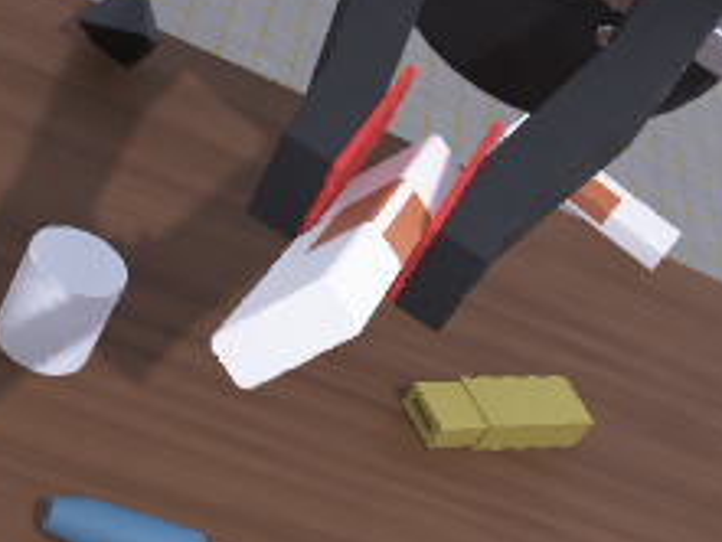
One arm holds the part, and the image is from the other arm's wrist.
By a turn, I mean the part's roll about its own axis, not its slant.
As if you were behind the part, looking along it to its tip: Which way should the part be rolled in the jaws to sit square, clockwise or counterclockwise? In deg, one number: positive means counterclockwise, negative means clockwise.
-28
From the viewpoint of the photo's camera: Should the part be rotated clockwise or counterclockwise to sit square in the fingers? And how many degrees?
28° counterclockwise
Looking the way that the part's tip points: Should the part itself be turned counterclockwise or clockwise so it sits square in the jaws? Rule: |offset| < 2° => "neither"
clockwise
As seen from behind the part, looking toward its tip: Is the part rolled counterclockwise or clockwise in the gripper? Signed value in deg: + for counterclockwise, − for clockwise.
28
